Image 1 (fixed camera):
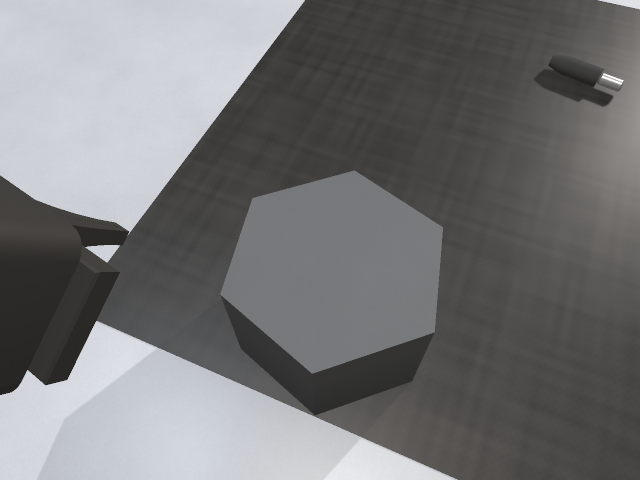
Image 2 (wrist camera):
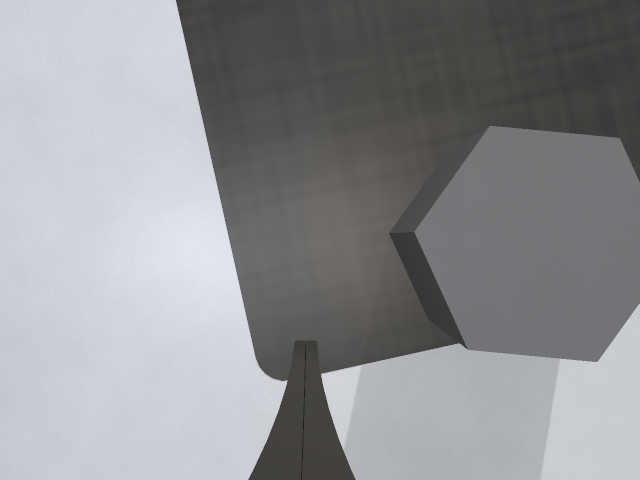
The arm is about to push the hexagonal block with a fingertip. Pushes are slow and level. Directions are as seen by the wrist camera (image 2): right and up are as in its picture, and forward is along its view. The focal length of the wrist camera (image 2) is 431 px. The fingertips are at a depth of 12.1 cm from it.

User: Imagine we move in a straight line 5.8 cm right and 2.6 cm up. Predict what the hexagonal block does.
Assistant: It slides along with almost no turn.
